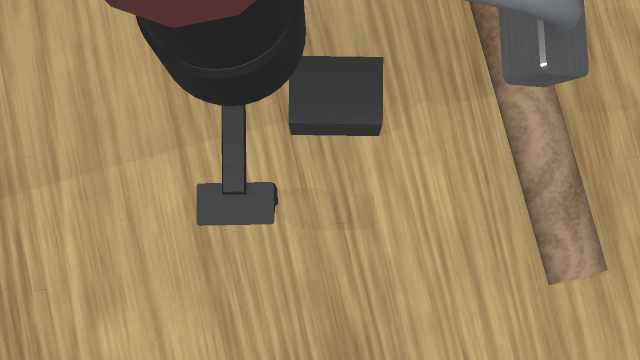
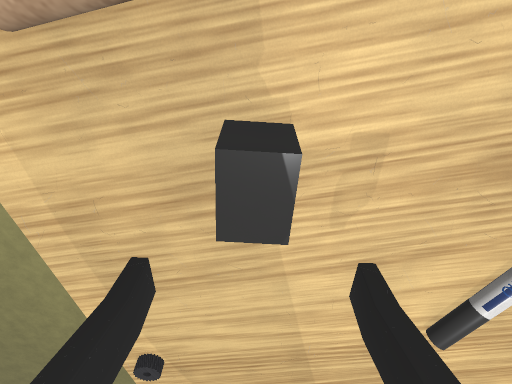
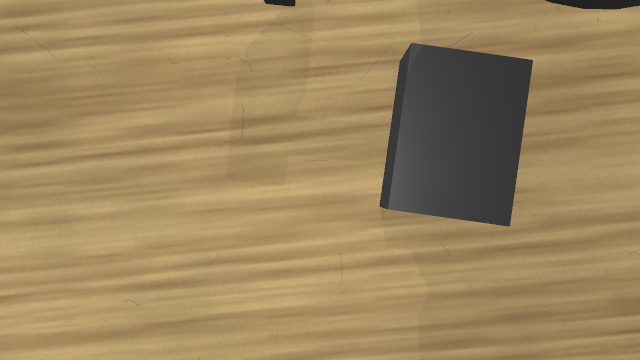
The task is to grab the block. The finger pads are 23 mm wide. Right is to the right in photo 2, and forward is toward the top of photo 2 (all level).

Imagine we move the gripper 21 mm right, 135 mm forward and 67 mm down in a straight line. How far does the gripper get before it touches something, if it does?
About 92 mm
